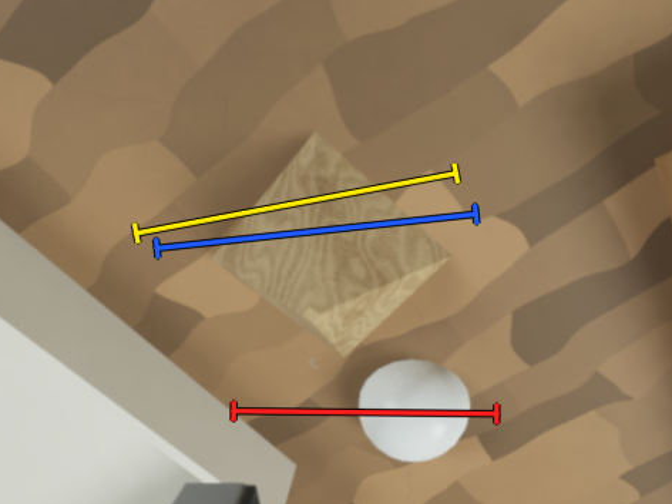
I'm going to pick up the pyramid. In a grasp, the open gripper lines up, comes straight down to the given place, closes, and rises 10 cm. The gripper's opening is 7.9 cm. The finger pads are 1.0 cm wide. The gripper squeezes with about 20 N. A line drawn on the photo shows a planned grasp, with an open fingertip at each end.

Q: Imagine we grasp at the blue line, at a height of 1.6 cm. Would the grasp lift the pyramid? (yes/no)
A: no
